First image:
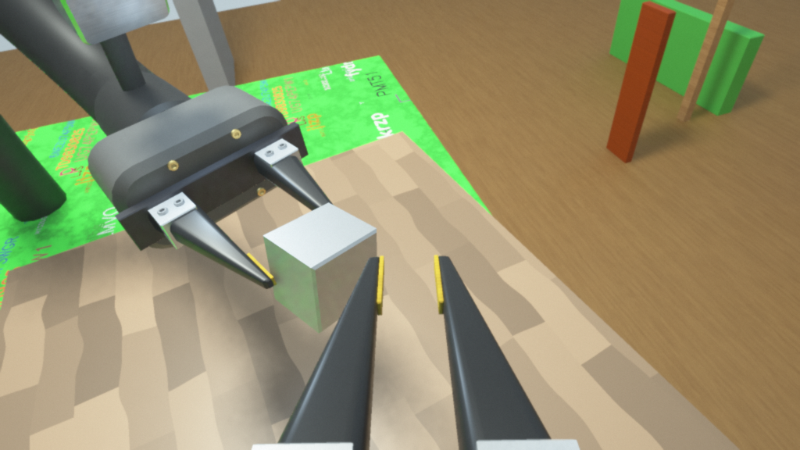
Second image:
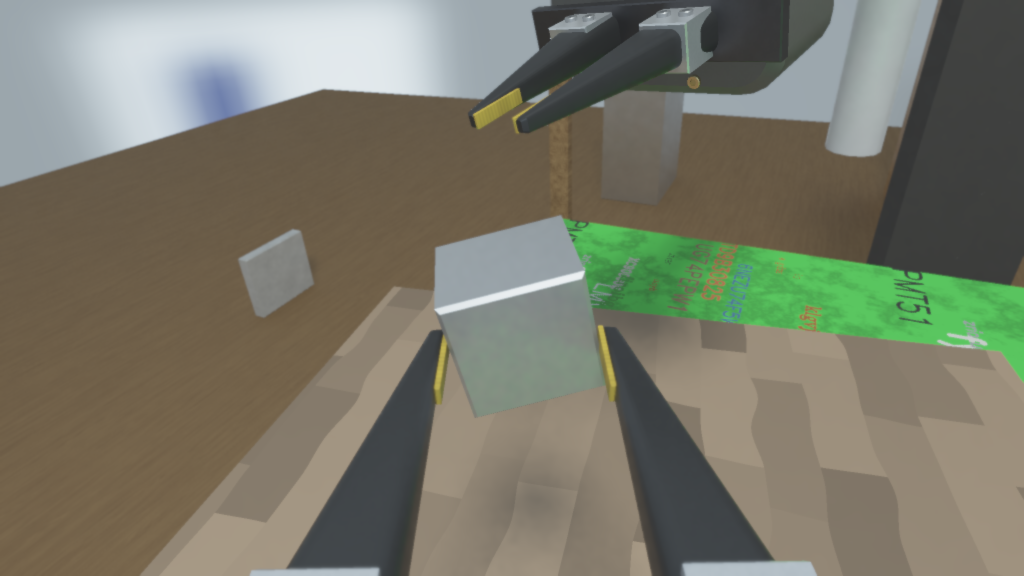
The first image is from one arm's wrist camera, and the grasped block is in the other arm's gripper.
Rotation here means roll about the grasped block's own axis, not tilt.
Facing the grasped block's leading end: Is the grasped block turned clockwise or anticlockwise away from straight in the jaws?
clockwise
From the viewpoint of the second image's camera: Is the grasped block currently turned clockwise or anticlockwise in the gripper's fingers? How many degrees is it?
anticlockwise, 12°
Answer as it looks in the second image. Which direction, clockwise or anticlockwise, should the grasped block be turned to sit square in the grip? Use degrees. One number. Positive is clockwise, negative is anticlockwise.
12
